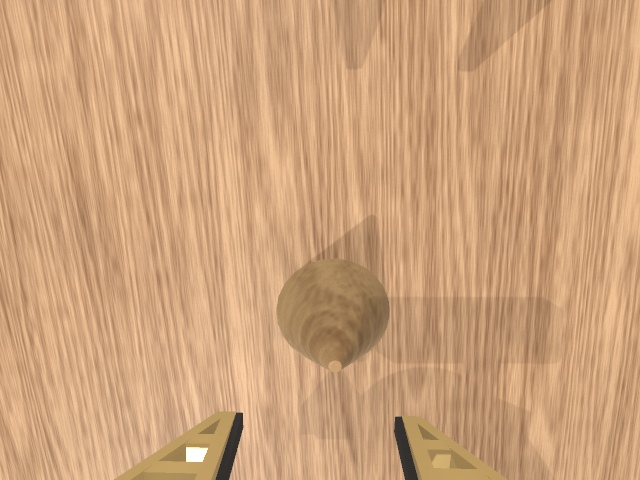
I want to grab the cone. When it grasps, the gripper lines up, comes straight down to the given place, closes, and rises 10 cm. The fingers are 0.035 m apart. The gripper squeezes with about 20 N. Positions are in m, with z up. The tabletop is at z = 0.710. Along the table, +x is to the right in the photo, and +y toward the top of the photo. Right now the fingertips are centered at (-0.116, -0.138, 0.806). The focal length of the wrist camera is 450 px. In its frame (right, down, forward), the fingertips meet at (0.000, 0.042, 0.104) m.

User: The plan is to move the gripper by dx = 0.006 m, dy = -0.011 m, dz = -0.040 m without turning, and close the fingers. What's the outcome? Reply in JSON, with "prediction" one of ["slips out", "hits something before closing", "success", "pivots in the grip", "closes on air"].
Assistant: {"prediction": "closes on air"}

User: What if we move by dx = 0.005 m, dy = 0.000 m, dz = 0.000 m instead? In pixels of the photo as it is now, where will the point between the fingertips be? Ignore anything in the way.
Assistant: (339, 421)

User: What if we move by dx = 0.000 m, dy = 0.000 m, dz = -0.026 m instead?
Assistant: (320, 364)

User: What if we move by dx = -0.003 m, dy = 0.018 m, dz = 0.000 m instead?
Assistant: (306, 352)
